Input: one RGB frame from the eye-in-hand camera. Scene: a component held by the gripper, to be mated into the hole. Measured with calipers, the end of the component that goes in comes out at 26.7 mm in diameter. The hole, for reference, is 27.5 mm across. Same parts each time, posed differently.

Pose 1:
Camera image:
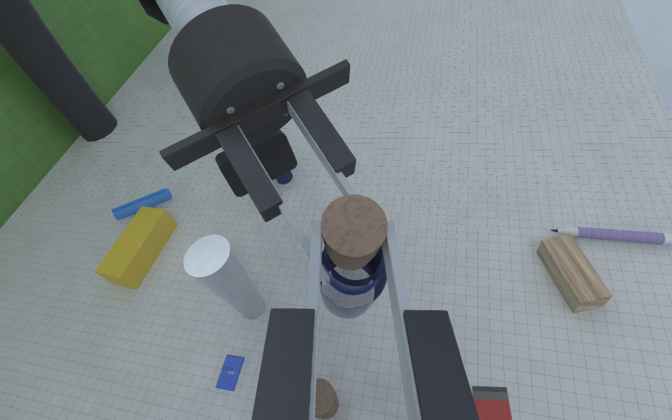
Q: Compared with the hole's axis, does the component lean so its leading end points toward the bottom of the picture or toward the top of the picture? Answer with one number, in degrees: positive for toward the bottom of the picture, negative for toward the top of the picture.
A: 4
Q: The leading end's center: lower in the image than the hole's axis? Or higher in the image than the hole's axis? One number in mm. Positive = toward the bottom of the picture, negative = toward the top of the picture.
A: -0.2
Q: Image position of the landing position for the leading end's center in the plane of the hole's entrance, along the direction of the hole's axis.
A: (349, 253)
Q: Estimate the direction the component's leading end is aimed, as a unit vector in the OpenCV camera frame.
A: [-0.02, 0.40, 0.92]

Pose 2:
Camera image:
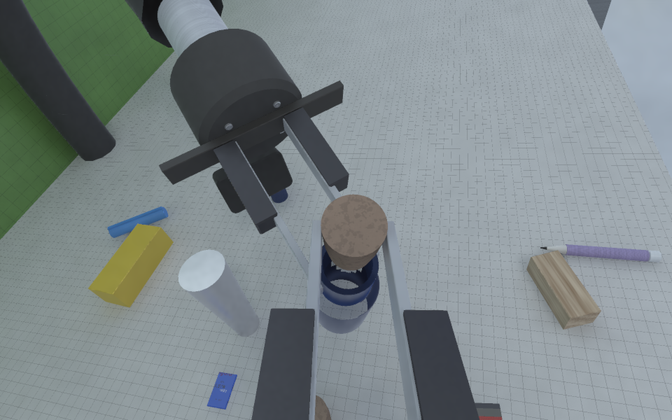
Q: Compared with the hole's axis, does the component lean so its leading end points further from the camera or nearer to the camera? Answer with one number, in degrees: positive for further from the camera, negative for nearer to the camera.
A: 0
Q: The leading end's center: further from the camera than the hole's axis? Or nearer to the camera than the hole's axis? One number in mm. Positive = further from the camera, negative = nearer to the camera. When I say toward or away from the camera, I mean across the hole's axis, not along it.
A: 2.7
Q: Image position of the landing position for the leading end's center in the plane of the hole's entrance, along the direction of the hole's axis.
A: (348, 258)
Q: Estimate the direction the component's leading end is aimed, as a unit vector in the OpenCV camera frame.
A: [-0.02, 0.40, 0.92]

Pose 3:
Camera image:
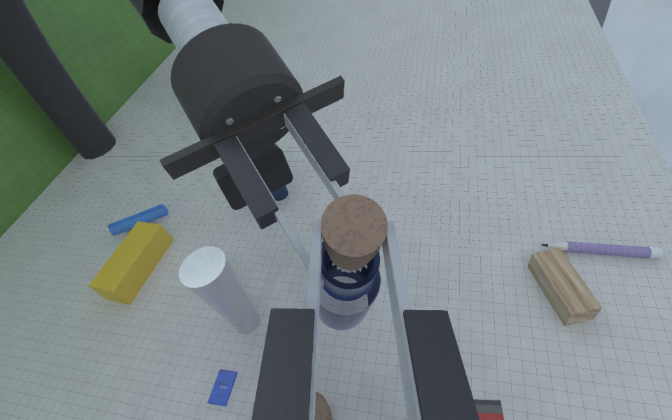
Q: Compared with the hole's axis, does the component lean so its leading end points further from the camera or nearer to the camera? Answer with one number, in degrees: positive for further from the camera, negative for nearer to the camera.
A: 0
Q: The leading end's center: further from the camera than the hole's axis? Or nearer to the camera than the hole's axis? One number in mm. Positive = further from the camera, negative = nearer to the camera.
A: 0.0
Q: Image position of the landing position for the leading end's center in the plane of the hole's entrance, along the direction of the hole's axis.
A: (348, 257)
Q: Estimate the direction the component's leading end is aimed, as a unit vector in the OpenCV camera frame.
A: [-0.02, 0.40, 0.92]

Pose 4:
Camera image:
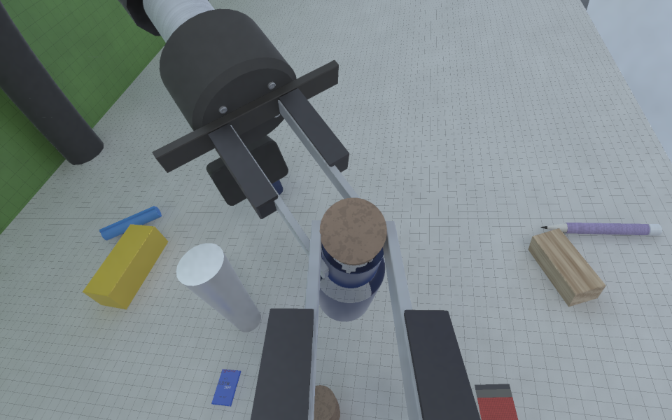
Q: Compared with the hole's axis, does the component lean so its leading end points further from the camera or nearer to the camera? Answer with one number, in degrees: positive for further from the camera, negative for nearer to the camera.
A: 11
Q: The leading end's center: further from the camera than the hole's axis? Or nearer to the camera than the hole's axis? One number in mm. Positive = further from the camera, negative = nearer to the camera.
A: -2.2
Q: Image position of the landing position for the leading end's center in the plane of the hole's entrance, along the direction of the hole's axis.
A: (353, 246)
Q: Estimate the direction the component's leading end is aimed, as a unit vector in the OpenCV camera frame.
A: [0.07, 0.23, 0.97]

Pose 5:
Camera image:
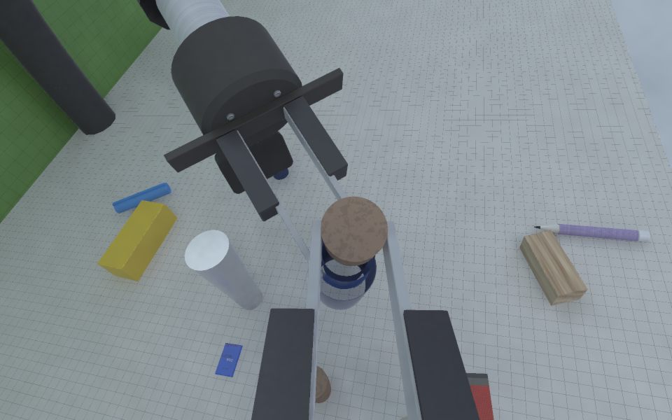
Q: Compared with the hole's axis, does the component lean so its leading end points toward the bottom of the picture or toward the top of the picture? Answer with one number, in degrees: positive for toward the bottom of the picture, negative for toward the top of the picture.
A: -2
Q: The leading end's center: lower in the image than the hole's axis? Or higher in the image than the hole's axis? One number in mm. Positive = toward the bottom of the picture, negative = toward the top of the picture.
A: 1.9
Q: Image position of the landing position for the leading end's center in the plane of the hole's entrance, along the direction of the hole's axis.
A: (347, 255)
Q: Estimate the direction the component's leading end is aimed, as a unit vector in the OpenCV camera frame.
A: [-0.01, 0.29, 0.96]
